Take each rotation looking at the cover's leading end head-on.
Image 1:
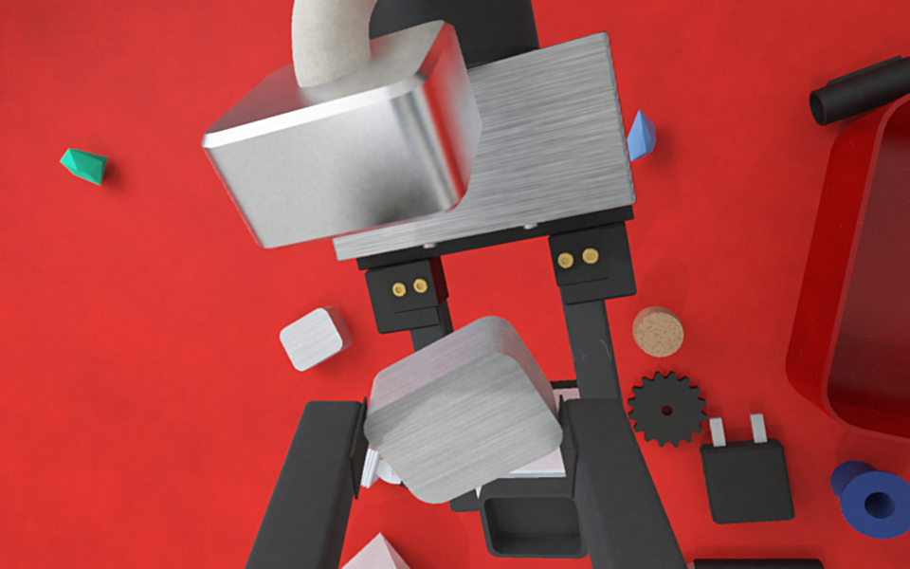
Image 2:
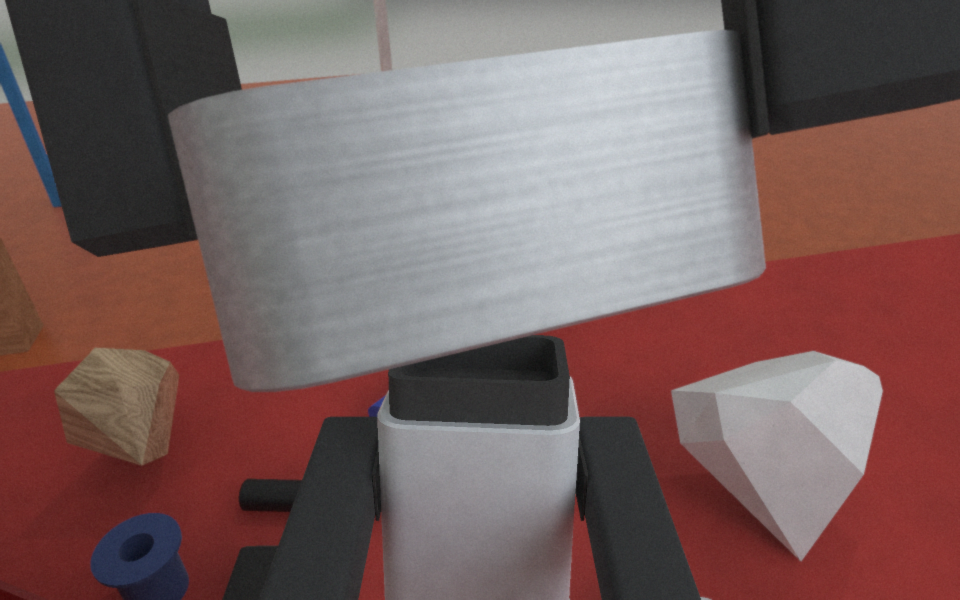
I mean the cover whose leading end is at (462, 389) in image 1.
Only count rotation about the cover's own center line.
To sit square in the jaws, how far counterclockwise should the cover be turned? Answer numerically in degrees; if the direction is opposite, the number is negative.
+31

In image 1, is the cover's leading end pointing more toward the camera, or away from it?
away

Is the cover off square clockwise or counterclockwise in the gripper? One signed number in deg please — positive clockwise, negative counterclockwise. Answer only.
+31
